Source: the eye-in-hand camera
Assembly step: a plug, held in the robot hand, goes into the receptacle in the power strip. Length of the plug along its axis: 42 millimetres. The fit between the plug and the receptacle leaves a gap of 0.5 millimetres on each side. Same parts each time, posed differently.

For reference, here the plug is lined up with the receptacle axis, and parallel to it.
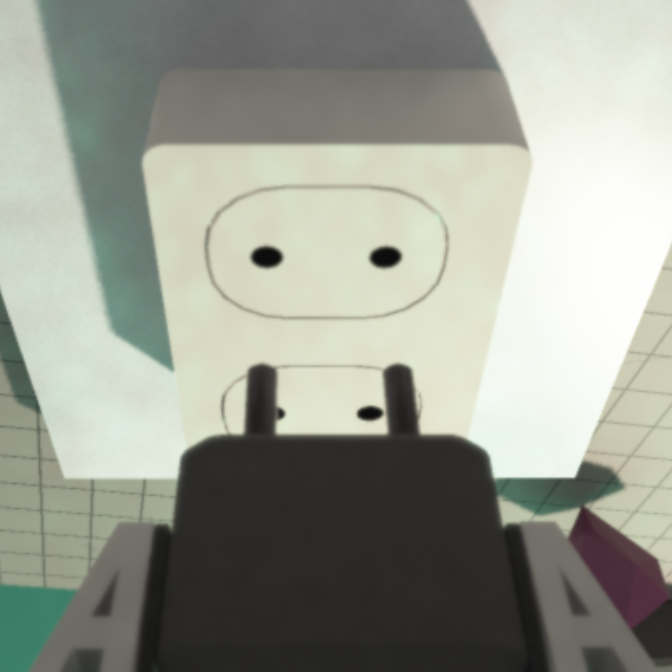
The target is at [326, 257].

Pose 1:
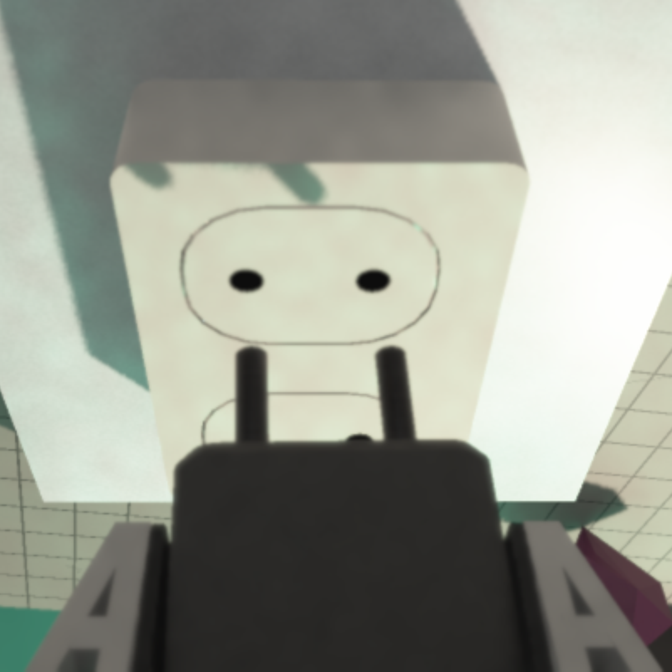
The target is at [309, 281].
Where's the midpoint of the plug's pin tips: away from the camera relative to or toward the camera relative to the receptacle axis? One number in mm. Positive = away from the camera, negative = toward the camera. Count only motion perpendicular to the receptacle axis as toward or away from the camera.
-2
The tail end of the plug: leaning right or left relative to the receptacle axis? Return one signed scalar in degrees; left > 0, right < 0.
-2
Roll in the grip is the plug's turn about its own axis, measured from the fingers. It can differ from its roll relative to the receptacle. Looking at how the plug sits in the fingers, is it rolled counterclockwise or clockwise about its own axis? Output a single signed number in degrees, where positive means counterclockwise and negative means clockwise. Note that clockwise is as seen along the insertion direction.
-5
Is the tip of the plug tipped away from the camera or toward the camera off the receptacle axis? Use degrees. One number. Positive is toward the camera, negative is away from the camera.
+12
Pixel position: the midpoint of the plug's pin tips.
[321, 350]

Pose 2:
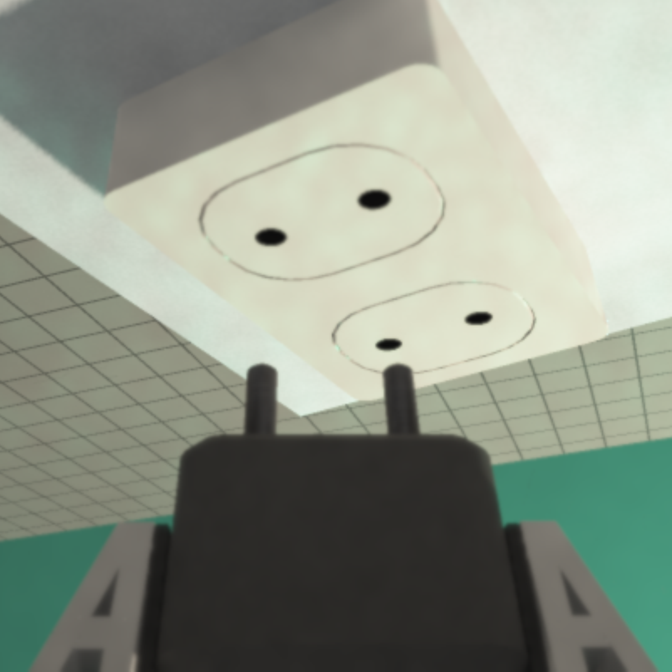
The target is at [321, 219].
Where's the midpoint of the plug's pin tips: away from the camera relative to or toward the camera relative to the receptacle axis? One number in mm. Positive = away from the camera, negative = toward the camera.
0
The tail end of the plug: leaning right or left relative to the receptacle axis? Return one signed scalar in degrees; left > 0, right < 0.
+1
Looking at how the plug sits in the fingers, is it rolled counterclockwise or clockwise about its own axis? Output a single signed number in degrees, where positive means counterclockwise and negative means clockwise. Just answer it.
0
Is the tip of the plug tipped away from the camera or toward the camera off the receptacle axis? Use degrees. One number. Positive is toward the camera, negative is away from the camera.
-10
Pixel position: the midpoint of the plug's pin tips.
[329, 370]

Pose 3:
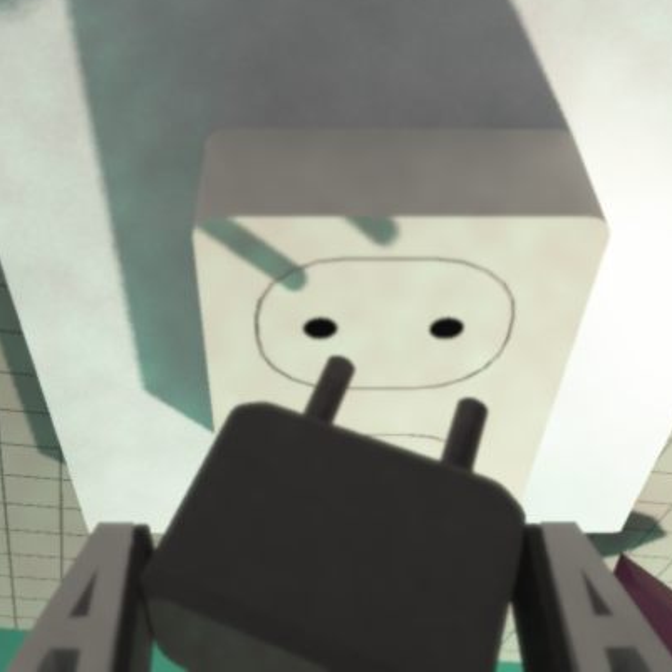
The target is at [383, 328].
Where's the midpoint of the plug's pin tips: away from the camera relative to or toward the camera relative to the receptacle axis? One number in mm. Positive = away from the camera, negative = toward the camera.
-1
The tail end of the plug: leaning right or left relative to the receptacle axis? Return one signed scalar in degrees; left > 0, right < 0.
+21
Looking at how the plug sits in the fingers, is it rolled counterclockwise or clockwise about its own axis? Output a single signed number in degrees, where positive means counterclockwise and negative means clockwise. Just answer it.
0
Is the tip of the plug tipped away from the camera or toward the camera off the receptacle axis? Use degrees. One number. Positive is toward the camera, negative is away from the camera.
-4
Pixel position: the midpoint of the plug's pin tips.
[406, 383]

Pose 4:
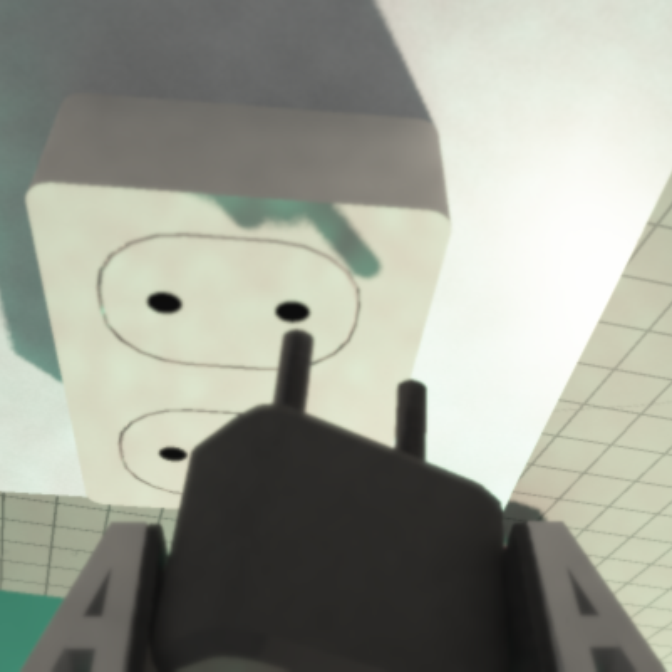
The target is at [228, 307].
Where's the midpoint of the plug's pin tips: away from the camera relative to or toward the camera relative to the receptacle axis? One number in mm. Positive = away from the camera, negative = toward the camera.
-2
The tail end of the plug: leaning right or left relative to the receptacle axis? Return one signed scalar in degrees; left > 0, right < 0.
+5
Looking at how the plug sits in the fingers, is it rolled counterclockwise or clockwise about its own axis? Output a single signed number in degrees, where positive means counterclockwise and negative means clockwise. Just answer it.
-31
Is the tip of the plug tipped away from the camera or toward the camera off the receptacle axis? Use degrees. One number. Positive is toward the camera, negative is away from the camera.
+4
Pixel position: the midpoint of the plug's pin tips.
[357, 361]

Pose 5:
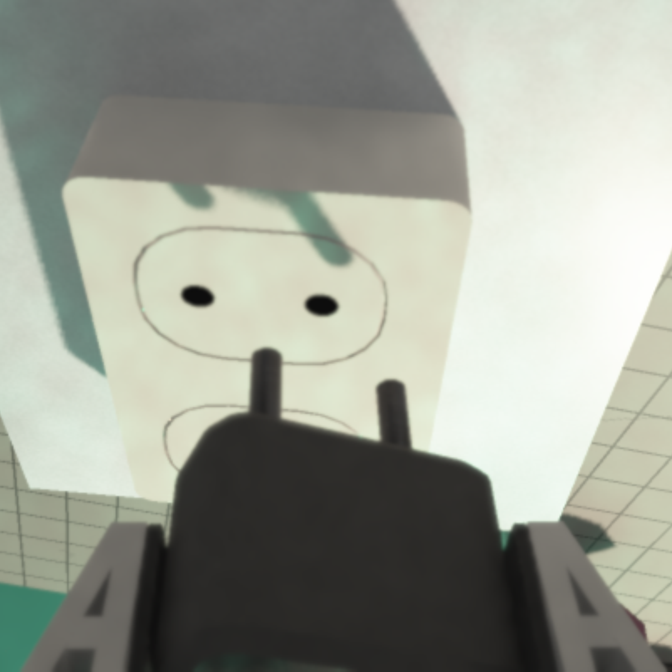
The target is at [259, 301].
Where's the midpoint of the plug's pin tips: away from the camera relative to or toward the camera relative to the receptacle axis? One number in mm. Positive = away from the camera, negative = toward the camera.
-1
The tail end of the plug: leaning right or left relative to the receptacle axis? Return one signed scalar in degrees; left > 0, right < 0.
-5
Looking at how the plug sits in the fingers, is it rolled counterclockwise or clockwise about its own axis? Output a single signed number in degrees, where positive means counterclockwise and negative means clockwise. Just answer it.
-22
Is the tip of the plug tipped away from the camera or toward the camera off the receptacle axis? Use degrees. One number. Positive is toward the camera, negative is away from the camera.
-1
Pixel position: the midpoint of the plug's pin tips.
[329, 370]

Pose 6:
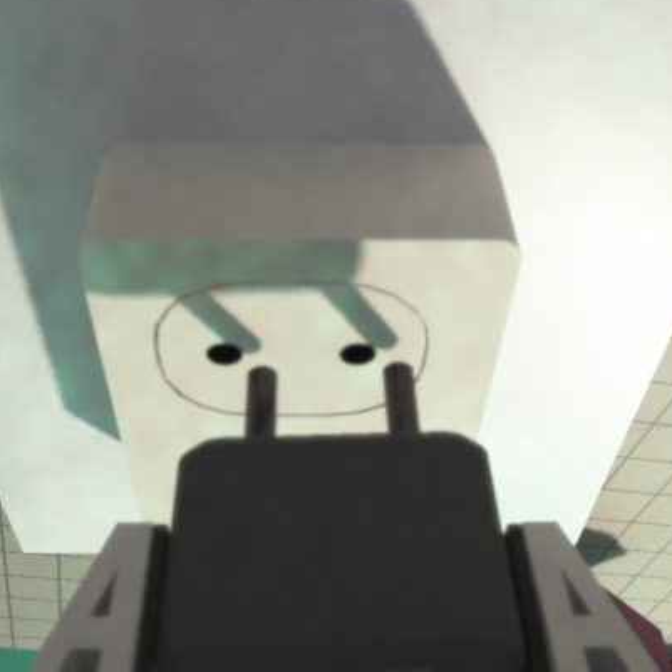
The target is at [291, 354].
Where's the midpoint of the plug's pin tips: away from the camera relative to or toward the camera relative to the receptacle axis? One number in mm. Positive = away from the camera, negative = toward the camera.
+1
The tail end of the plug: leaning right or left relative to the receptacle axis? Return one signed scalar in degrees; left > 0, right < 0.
0
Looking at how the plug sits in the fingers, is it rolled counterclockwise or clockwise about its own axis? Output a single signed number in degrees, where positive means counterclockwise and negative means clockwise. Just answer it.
+3
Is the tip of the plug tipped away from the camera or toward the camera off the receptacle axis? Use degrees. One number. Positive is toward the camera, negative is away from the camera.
0
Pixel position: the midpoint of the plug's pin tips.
[329, 370]

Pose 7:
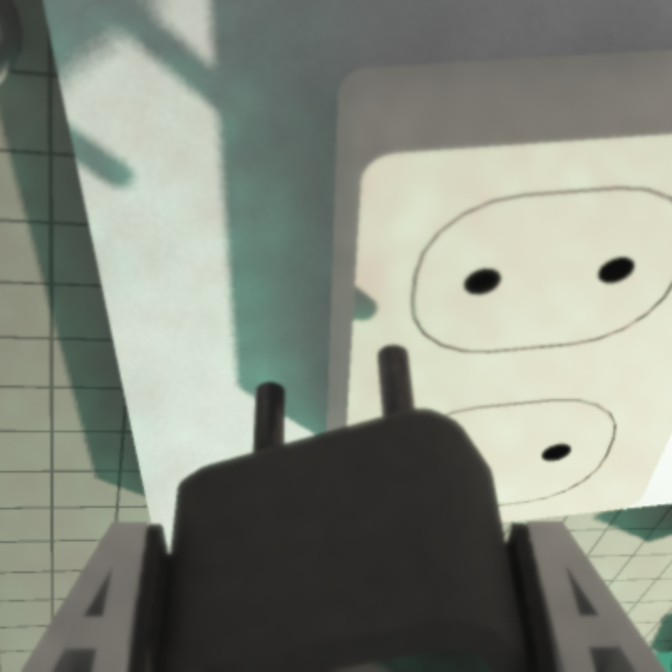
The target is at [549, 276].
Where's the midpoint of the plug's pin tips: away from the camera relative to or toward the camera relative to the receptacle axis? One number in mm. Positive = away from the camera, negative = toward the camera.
+3
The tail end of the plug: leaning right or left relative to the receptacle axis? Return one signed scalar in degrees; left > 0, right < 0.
+7
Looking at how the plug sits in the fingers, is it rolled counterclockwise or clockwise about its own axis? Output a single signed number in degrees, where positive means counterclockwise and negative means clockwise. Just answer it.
+27
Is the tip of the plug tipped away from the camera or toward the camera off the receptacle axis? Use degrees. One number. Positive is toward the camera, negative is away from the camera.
0
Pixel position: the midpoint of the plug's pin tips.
[330, 370]
